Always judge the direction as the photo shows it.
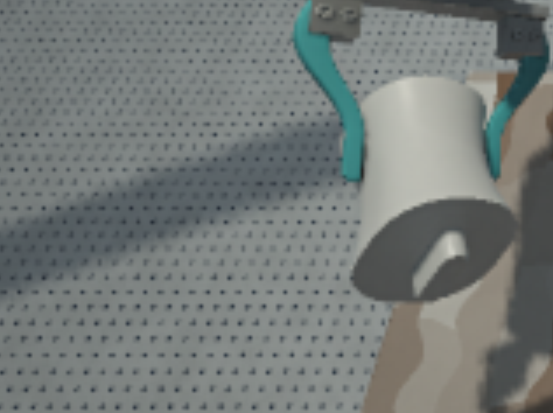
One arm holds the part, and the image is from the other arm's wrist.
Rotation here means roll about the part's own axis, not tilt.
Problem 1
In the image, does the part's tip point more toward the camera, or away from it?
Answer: Toward
